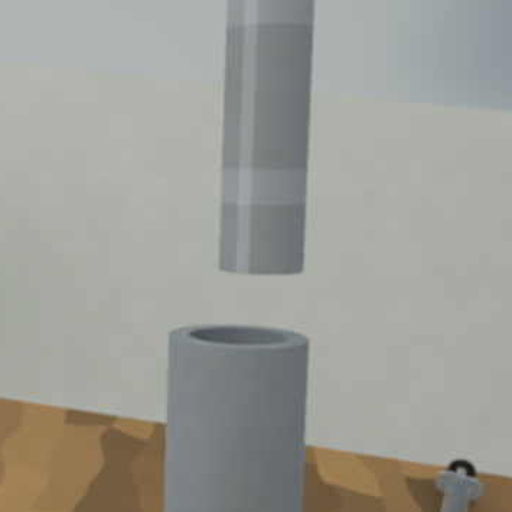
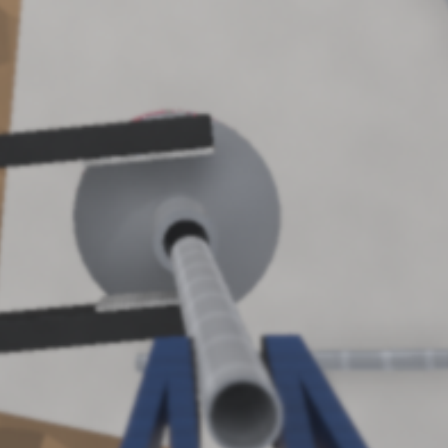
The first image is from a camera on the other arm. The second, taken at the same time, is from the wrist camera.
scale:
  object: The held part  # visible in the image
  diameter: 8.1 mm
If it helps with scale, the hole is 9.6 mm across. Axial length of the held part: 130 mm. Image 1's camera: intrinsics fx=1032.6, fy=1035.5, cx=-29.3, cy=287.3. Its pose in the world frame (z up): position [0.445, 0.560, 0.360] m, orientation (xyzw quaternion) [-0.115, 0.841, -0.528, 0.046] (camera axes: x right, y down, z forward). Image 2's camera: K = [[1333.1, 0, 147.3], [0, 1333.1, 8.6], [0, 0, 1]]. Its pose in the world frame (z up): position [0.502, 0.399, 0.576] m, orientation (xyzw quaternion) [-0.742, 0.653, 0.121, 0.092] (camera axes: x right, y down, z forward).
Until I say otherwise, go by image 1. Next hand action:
Move the held part 0.0020 m to the left and 0.0011 m nearer to the camera. Then push it straight in.
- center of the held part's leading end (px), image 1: [260, 270]
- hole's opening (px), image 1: [237, 335]
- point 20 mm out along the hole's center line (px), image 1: [244, 131]
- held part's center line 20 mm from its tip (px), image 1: [268, 63]
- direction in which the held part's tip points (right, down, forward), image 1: [0.00, 0.99, 0.13]
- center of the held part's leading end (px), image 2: [190, 256]
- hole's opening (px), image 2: [186, 242]
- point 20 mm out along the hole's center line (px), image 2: [190, 254]
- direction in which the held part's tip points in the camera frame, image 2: [-0.01, 0.06, 1.00]
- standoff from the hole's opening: 0.0065 m
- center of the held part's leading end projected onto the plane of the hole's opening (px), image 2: [189, 252]
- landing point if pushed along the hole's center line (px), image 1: [258, 335]
